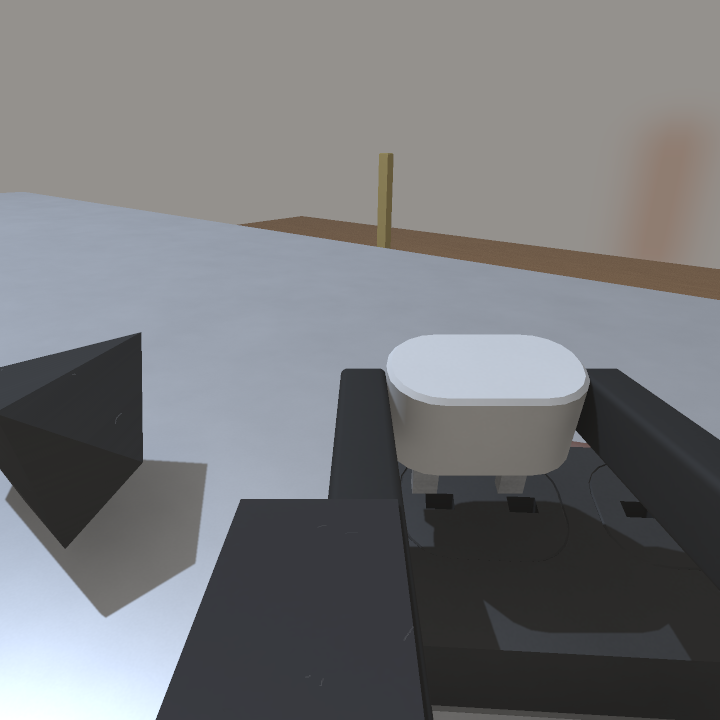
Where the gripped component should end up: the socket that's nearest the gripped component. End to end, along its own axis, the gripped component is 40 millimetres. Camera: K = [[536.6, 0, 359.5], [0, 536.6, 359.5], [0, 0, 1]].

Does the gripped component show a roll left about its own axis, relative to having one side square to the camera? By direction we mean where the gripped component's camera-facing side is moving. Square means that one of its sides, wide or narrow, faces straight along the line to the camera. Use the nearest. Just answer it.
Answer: no
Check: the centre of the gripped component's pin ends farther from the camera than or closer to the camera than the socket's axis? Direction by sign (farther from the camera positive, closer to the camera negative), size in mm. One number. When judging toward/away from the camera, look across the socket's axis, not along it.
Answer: -2.3
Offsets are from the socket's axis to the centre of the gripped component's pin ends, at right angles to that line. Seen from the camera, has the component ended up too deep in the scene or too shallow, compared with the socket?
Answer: Too shallow
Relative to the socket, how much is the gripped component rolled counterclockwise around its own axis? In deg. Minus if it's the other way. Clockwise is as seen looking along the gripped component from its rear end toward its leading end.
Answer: 3
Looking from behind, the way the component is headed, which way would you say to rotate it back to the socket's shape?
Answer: Clockwise.
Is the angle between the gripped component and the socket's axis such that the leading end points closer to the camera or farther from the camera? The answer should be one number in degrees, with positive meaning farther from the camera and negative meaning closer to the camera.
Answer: 0
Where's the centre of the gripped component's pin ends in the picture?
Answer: (465, 489)
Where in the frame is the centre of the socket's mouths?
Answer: (480, 502)
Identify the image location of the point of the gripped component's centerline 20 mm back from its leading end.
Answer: (475, 432)
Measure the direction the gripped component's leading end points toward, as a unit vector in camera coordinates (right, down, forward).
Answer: [0.00, 0.82, 0.57]
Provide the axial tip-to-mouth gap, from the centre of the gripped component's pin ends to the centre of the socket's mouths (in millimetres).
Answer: 6.5
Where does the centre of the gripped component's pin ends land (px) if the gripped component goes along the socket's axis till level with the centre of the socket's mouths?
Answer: (463, 505)
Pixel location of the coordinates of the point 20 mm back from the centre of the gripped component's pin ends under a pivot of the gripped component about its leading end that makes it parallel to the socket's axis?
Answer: (475, 432)
